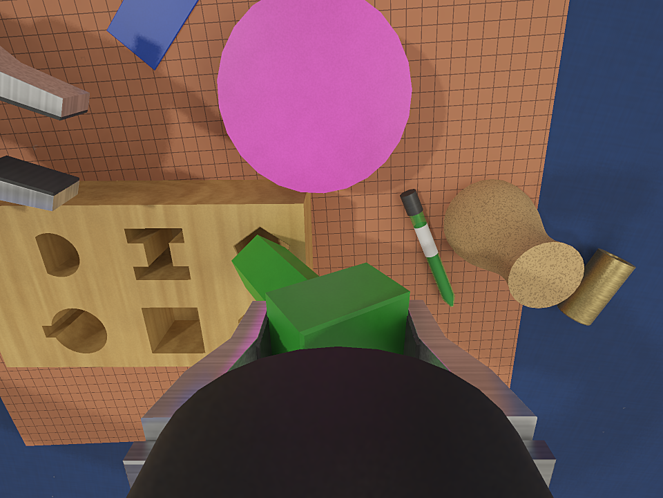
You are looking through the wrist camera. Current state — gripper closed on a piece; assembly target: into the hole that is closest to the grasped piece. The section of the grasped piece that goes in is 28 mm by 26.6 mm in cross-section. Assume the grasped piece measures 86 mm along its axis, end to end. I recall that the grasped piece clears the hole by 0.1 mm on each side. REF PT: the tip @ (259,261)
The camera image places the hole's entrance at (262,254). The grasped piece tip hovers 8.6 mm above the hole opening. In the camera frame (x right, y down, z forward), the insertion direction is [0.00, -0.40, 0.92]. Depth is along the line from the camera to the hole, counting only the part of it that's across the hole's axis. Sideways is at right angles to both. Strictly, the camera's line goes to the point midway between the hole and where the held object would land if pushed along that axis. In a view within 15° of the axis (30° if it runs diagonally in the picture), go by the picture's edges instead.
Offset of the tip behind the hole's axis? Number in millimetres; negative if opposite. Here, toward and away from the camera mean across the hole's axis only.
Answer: 0.1
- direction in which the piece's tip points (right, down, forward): [-0.53, -0.37, 0.77]

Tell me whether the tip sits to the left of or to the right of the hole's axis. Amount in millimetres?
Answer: 0.0 mm
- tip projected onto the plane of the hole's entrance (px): (262,254)
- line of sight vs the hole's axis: 26°

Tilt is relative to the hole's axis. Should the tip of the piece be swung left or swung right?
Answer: It should be swung right.
